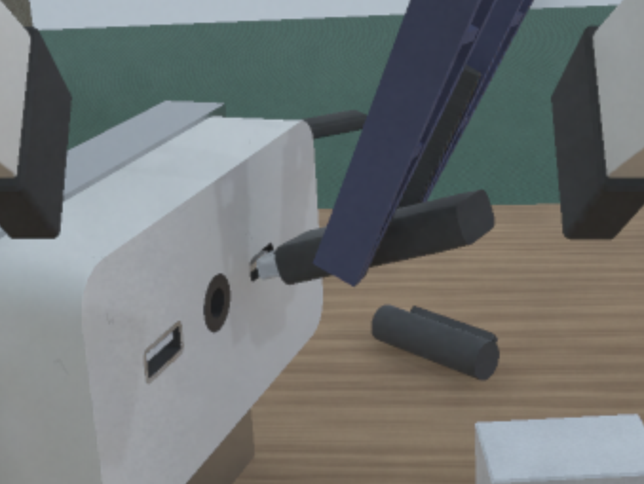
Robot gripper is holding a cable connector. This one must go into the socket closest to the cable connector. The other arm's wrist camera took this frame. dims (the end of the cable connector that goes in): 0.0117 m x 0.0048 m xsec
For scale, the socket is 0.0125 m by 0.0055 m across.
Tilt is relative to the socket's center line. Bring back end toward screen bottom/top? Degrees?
Toward screen bottom, 15.5°
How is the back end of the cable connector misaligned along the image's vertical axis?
Tilted up
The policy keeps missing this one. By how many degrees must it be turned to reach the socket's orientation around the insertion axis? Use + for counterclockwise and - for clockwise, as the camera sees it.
6.4°
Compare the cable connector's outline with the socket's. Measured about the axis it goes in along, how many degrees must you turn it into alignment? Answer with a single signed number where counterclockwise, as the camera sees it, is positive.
+6.4 degrees
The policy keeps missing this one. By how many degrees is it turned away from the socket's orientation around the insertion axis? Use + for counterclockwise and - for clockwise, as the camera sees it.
-6.4°
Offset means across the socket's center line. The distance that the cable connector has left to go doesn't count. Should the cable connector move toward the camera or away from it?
away
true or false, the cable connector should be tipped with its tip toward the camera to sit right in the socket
true
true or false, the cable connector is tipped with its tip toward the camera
false
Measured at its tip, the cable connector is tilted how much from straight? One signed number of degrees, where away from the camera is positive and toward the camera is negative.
+11.9°
